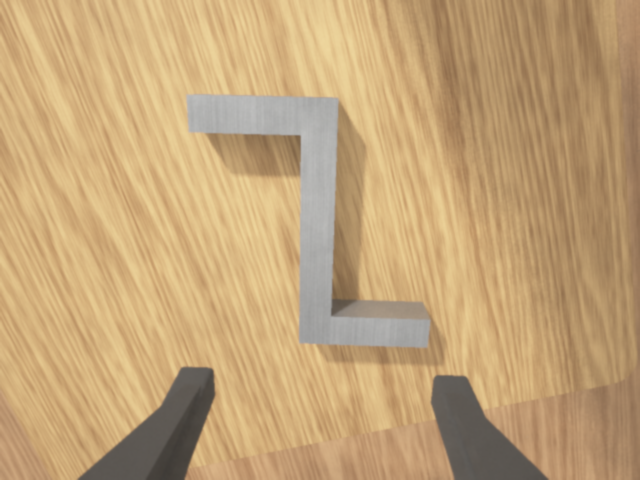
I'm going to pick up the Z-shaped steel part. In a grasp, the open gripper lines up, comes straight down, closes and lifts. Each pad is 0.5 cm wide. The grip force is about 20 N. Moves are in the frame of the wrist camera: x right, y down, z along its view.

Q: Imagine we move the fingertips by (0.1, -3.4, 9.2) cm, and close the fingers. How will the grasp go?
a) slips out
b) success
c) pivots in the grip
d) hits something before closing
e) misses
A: e
